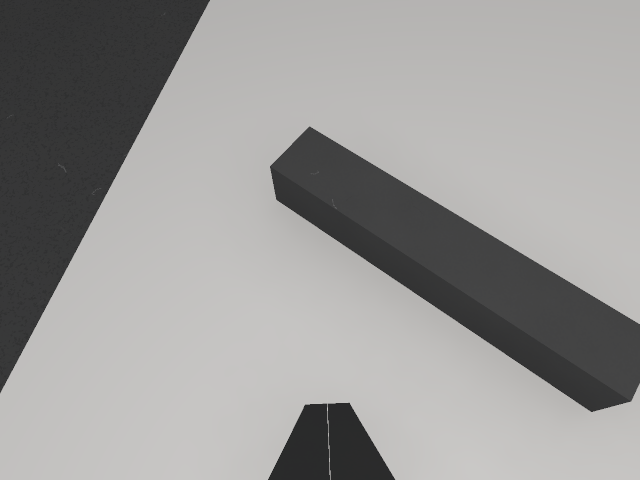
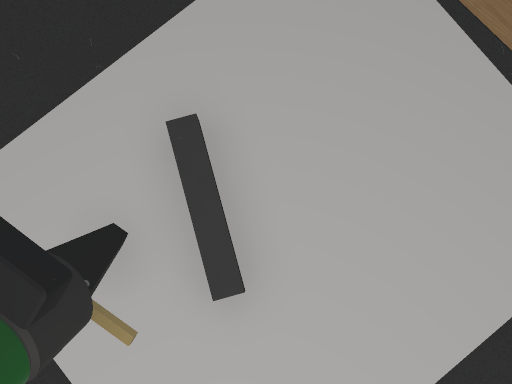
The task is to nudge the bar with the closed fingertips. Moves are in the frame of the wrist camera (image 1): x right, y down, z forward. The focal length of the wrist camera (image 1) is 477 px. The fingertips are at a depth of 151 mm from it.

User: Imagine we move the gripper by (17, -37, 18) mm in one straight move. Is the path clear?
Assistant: Yes.

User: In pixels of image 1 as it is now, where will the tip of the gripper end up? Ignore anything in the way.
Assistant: (373, 297)

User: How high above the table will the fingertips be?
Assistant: 10 mm
